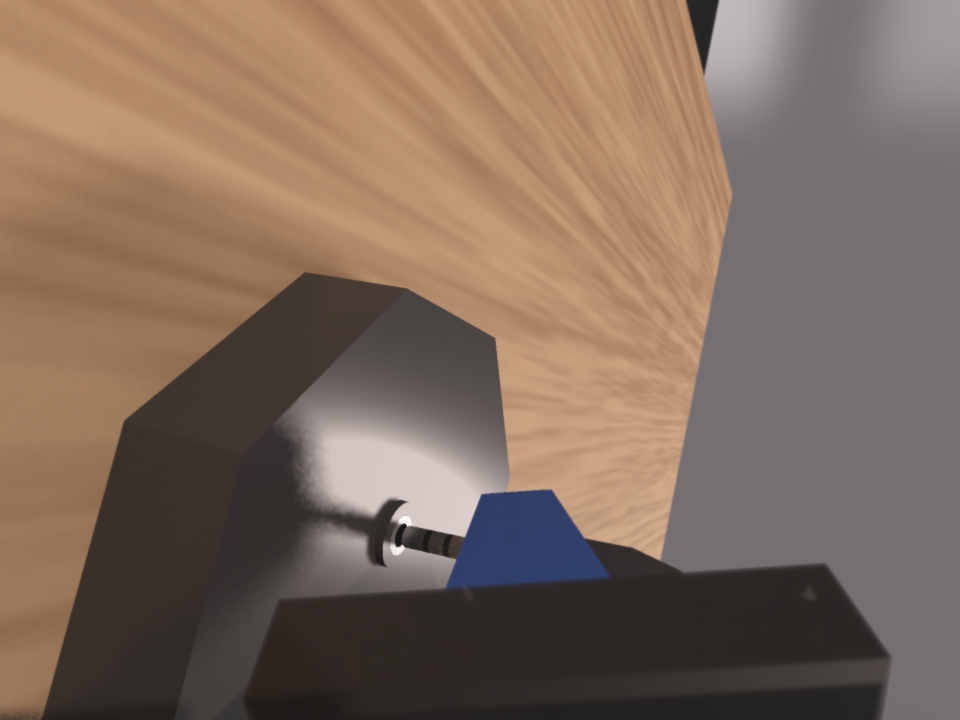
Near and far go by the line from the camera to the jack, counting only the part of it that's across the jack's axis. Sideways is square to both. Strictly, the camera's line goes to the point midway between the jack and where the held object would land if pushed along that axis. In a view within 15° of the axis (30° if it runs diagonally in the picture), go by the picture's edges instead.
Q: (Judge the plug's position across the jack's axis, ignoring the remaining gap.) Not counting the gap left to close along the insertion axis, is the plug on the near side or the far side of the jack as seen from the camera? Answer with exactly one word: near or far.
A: far
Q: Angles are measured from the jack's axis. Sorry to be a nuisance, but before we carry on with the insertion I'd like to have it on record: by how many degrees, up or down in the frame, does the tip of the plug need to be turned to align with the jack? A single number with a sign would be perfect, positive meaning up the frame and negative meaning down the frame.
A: +4°
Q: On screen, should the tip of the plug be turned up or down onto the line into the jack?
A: up
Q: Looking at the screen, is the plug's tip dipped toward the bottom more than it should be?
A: Yes
